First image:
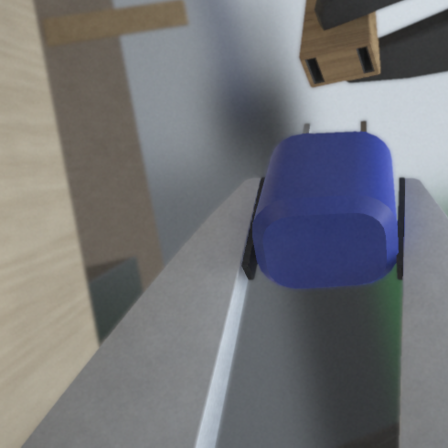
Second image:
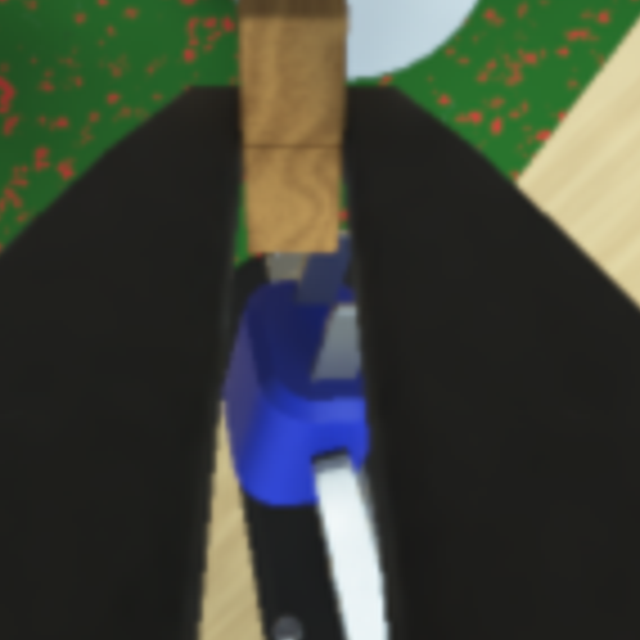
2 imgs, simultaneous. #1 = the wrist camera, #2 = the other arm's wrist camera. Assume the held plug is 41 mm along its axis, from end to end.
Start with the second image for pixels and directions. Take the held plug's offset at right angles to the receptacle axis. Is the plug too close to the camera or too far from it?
Too far
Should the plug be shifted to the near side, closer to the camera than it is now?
Yes
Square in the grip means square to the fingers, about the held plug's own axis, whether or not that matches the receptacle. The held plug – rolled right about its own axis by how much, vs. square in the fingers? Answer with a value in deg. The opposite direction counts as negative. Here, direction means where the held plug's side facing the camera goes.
-1
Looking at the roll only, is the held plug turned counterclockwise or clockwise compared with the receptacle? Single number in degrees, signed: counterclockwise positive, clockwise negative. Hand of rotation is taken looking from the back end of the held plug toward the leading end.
-11
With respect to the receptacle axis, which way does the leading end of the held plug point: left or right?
Right
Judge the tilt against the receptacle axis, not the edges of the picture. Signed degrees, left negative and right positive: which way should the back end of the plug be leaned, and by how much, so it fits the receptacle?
+11°
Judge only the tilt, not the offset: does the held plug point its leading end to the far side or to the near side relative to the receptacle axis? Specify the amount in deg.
2 degrees to the far side
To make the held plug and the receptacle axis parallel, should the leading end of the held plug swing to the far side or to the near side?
Near side
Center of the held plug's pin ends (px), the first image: (336, 133)
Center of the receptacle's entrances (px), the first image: (340, 65)
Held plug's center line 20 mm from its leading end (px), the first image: (332, 181)
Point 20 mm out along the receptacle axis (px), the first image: (339, 117)
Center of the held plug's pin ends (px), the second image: (346, 267)
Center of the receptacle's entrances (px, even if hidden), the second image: (292, 195)
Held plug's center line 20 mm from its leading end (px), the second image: (314, 357)
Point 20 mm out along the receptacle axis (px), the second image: (292, 299)
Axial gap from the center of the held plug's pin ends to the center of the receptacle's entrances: 16.6 mm
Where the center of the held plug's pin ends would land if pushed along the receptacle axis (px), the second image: (351, 179)
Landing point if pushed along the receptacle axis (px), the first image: (337, 90)
